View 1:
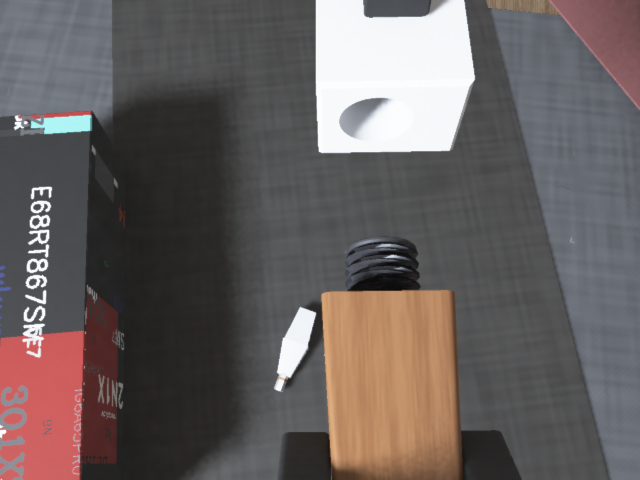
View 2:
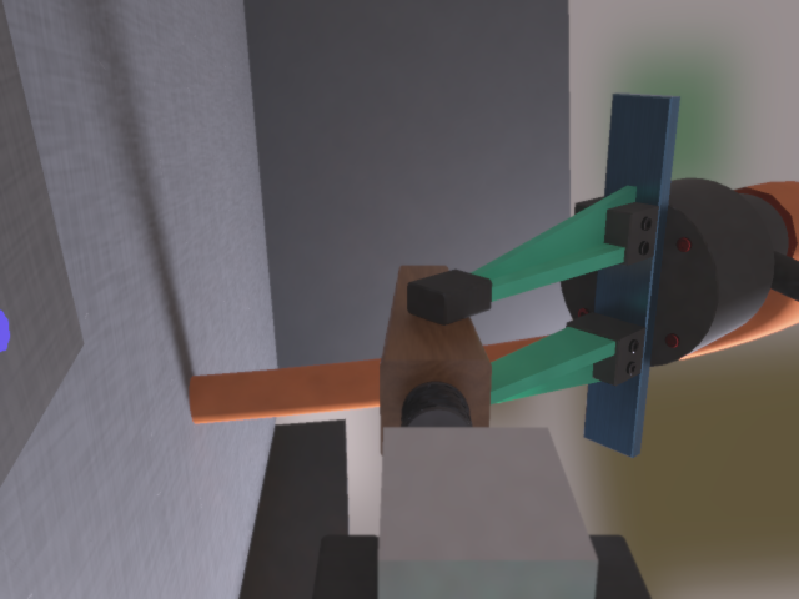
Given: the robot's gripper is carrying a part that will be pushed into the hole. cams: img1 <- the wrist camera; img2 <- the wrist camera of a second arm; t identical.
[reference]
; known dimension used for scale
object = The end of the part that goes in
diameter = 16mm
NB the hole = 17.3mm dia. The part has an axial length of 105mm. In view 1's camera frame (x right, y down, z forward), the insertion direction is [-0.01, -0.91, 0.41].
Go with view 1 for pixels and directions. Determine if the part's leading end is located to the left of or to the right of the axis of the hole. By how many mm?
0 mm

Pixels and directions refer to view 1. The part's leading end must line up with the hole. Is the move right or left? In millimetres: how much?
0 mm

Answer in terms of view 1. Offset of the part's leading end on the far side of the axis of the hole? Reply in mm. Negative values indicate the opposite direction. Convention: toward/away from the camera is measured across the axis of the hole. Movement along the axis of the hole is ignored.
3

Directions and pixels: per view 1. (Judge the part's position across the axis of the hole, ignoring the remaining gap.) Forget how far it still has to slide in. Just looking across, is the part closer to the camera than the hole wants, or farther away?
farther away
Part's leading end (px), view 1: (380, 249)
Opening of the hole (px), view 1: (376, 120)
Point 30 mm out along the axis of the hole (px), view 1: (382, 238)
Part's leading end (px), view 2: (437, 440)
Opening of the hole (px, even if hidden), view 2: (465, 526)
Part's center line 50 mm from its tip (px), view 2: (429, 350)
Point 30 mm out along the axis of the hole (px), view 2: (454, 442)
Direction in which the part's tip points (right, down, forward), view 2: [0.00, 0.32, -0.95]
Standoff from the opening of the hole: 31 mm
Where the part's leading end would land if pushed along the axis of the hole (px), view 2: (445, 527)
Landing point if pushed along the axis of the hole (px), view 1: (374, 129)
